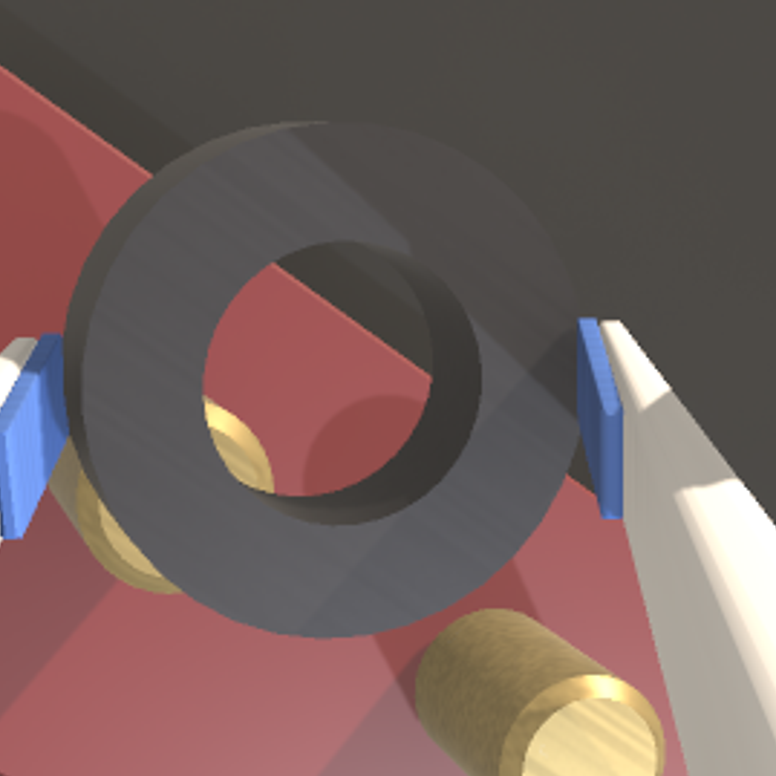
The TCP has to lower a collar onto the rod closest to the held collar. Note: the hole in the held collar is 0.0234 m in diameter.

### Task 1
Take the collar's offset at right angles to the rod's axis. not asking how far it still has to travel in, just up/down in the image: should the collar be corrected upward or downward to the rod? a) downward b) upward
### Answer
a

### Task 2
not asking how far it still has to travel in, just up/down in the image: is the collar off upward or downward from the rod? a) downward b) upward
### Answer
b

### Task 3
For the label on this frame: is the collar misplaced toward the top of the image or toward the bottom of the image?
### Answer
Top

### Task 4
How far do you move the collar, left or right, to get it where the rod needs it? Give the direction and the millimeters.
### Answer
6.5 mm left

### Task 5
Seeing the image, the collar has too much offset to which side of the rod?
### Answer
The right
